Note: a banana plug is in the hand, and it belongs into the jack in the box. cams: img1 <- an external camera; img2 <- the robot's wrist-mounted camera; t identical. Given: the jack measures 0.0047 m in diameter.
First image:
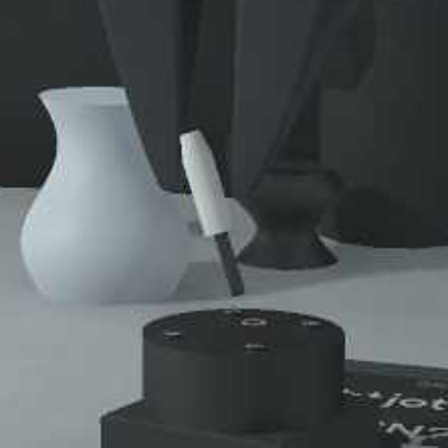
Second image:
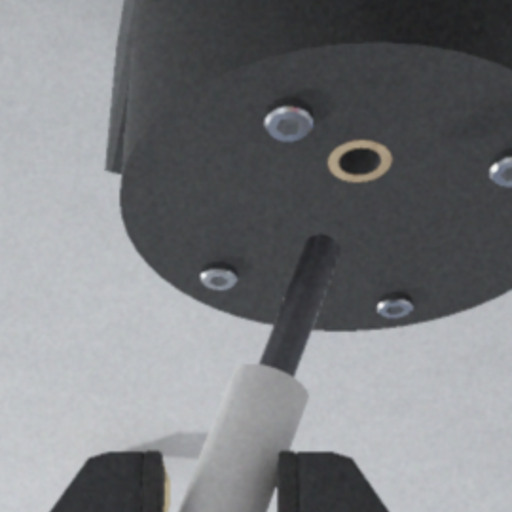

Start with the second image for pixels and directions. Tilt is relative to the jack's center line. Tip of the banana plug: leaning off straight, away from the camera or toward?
Away

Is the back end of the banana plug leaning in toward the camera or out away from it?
toward

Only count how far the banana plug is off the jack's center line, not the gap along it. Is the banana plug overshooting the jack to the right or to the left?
left

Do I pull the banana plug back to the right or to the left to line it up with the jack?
right

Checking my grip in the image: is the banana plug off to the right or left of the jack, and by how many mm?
Left, 3.8 mm

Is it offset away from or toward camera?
Away

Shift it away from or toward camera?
Toward

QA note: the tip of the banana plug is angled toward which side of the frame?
Right

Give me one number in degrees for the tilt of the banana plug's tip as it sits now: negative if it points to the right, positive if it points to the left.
-18°

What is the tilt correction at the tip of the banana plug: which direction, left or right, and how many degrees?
Left, 18°
